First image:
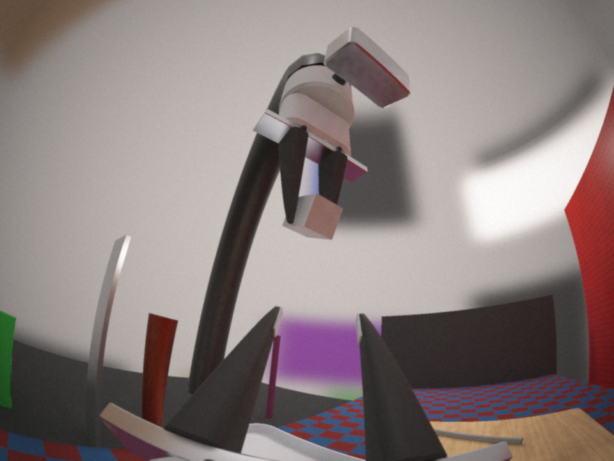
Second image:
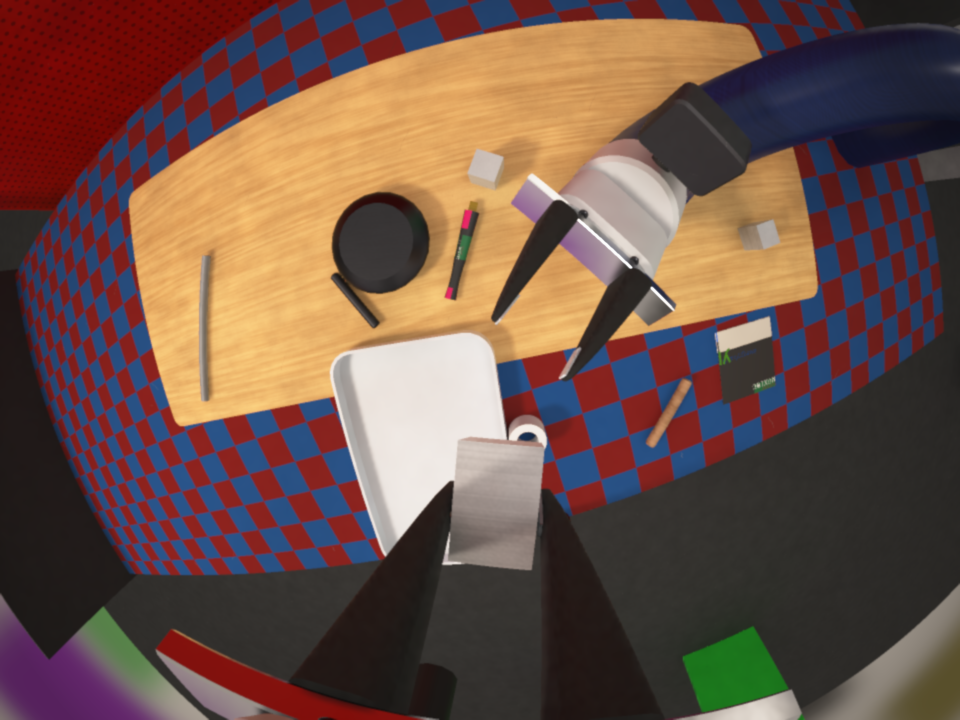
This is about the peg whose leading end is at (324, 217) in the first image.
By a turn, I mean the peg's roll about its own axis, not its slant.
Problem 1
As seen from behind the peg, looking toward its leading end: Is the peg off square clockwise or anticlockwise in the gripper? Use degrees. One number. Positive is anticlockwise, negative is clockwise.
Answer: +3

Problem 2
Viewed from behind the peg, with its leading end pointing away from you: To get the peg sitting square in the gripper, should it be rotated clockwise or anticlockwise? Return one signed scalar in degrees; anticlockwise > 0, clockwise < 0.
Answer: -3

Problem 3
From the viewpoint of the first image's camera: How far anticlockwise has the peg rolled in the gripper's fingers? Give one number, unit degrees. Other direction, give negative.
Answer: -3

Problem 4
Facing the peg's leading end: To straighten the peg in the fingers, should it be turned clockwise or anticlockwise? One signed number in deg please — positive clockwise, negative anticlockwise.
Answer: -3
